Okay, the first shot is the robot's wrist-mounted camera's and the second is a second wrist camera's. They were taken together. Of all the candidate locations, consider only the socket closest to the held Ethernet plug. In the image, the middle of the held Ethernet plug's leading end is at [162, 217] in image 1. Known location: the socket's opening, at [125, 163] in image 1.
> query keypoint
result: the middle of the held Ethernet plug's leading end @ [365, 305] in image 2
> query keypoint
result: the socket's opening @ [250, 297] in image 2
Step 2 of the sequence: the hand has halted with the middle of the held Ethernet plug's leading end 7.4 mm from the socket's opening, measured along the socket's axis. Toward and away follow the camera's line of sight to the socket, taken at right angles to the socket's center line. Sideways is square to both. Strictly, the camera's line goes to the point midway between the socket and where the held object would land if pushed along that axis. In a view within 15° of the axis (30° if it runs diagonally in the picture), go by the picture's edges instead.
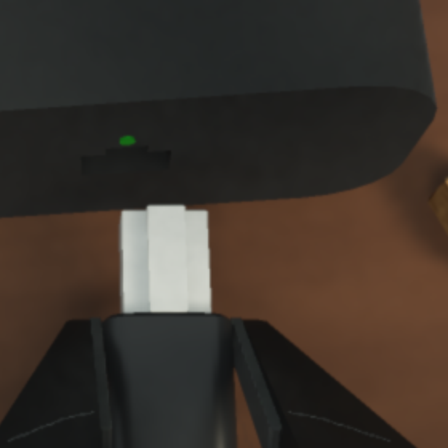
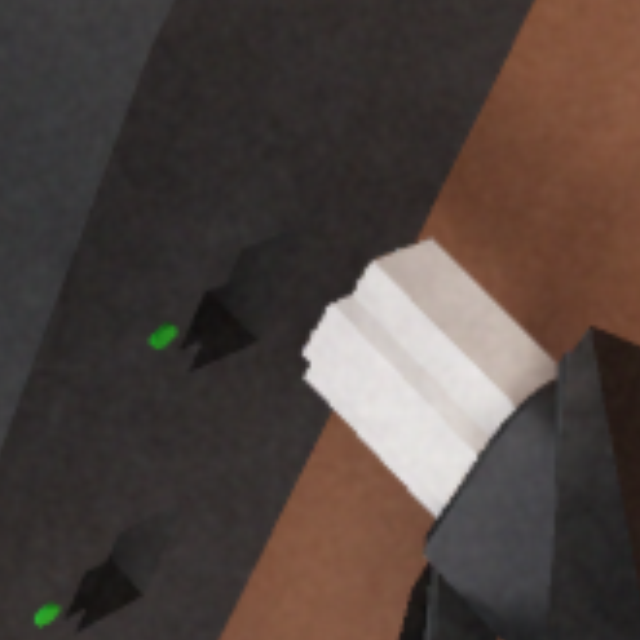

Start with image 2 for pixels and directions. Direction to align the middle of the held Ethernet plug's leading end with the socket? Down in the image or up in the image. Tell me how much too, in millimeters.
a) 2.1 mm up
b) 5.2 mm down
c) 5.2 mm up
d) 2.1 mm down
b

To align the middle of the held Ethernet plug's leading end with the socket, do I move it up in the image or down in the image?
down

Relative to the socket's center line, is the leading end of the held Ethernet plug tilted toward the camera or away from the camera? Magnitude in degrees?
toward, 2°

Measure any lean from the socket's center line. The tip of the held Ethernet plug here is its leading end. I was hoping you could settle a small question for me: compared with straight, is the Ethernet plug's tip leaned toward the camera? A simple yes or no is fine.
Yes

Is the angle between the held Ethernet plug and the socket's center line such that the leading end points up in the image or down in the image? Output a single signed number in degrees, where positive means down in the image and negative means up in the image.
-2

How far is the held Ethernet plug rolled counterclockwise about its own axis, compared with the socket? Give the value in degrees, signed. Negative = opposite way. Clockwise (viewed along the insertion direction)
-2

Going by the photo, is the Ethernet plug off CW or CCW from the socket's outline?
It's off 2° CW.
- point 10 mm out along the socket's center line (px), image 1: [131, 231]
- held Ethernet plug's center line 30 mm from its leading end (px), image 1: [168, 432]
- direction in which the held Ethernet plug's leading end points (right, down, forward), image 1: [0.00, -0.96, 0.27]
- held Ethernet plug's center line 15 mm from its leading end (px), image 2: [509, 453]
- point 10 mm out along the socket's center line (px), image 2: [342, 386]
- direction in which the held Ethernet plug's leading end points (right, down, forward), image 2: [-0.70, -0.63, 0.34]
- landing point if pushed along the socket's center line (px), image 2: [297, 240]
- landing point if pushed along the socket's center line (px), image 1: [157, 167]

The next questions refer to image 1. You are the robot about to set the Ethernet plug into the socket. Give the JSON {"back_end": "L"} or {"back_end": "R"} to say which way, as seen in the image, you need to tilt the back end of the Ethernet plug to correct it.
{"back_end": "R"}
